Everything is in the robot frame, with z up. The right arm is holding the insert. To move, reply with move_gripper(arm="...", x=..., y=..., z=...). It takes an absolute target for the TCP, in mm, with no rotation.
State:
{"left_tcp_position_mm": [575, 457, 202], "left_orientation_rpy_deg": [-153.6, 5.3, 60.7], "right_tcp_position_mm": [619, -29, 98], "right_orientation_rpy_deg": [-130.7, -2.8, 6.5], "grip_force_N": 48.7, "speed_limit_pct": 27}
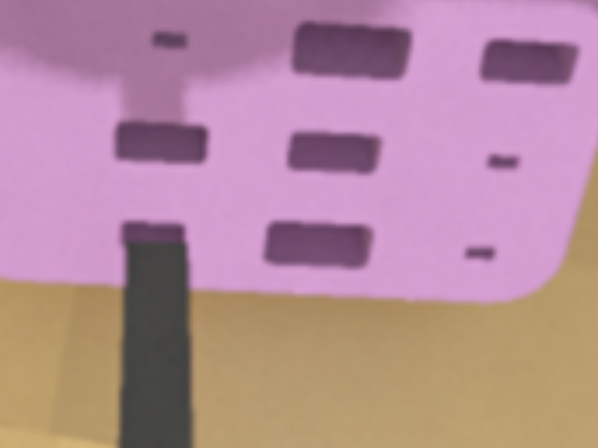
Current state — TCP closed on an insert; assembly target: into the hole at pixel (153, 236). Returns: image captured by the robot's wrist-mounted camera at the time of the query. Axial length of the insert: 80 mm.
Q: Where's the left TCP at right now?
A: [575, 457, 202]
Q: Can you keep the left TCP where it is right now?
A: move_gripper(arm="left", x=575, y=457, z=202)
